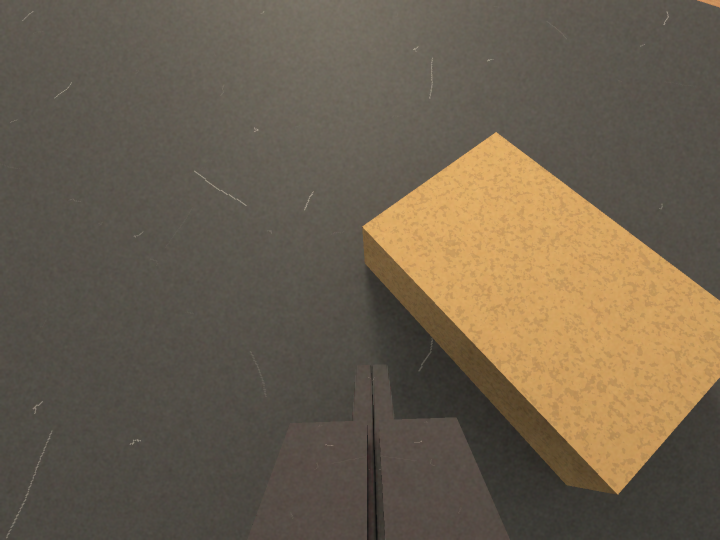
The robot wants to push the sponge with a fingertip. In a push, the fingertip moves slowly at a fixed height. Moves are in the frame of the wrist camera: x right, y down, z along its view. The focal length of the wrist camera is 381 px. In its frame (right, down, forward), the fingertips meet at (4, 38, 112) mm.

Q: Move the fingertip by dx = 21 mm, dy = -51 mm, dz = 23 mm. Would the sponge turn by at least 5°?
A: Yes.

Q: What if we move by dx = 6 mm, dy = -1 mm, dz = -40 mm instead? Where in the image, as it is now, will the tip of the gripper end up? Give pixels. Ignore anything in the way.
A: (413, 463)

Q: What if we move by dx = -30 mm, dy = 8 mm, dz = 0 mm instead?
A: (271, 426)
